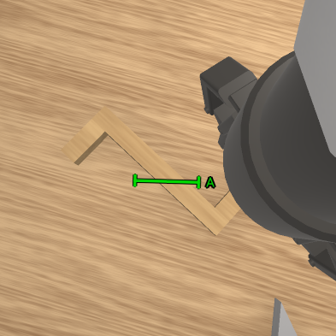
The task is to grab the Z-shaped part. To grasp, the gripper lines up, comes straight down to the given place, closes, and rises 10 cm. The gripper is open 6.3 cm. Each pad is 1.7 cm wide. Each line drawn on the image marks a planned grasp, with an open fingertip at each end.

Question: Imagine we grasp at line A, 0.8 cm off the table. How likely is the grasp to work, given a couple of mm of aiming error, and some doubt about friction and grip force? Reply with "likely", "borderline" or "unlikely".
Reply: likely
